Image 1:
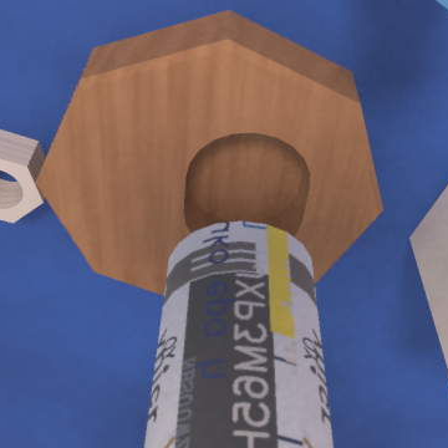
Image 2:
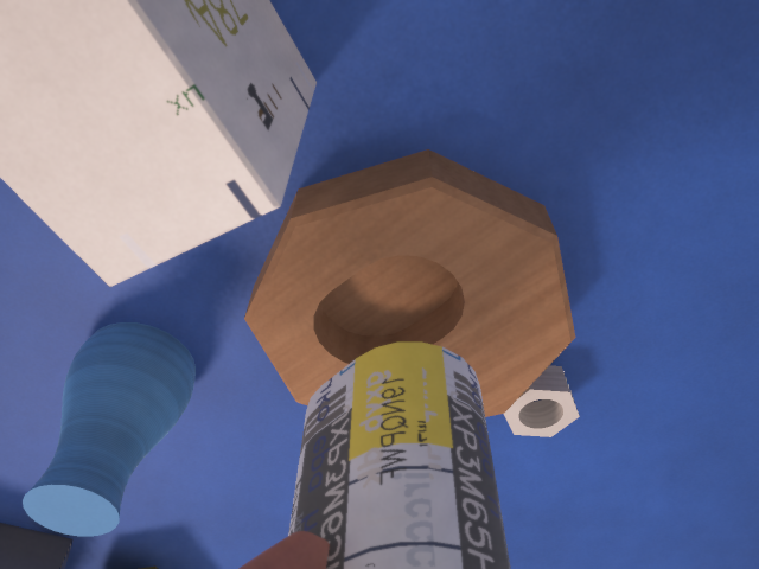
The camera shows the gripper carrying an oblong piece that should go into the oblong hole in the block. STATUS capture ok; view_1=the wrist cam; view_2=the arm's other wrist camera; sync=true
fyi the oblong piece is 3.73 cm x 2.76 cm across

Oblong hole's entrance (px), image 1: [245, 199]
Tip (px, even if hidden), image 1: [240, 286]
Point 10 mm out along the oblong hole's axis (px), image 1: [245, 230]
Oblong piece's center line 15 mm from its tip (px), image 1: [239, 352]
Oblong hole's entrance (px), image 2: [387, 316]
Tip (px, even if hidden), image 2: [391, 401]
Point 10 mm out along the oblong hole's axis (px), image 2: [387, 345]
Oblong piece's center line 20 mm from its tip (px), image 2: [392, 488]
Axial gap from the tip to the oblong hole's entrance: 25.7 mm
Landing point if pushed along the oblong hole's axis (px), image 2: [390, 318]
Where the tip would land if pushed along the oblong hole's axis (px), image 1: [240, 199]
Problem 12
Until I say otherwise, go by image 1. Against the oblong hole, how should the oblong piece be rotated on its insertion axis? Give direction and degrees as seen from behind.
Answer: Clockwise 5°
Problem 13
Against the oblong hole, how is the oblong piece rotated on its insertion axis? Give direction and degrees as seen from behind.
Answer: Anticlockwise 5°
